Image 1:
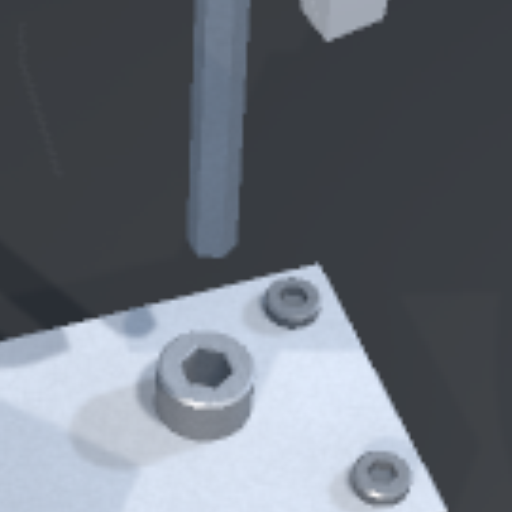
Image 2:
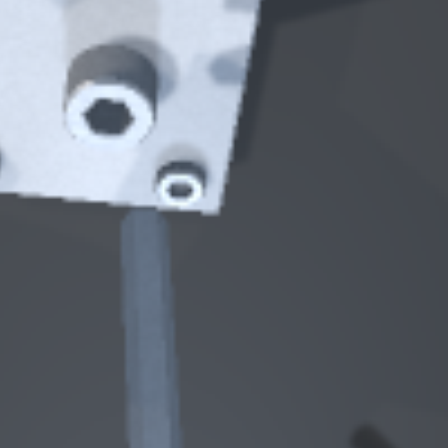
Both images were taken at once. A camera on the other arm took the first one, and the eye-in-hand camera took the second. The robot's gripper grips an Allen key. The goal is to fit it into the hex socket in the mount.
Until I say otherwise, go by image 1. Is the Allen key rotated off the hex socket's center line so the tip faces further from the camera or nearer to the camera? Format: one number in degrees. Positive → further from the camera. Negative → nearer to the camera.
-5
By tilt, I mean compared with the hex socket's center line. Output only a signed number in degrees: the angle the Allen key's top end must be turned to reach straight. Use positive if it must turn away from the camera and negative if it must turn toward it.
-5
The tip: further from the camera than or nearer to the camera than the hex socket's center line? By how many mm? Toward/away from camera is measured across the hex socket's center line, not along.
5 mm further
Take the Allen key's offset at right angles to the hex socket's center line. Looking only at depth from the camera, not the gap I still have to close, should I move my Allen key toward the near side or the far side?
Toward the near side.
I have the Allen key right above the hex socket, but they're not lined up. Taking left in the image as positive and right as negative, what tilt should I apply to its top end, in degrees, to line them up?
-2°
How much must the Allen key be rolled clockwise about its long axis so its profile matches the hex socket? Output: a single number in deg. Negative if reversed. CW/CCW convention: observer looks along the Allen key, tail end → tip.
2
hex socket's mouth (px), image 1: [206, 366]
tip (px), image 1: [211, 244]
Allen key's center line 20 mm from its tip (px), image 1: [218, 94]
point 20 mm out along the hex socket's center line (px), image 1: [217, 242]
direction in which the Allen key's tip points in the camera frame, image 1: [0.01, 0.68, 0.74]
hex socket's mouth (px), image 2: [108, 118]
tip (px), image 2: [143, 220]
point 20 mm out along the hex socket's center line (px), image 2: [95, 247]
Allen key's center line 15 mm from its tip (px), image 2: [149, 327]
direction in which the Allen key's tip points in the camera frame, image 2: [0.00, -0.83, 0.55]
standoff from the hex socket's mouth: 14 mm
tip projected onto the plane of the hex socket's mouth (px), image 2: [150, 132]
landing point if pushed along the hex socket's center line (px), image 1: [204, 329]
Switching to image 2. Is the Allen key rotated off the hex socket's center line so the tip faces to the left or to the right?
left
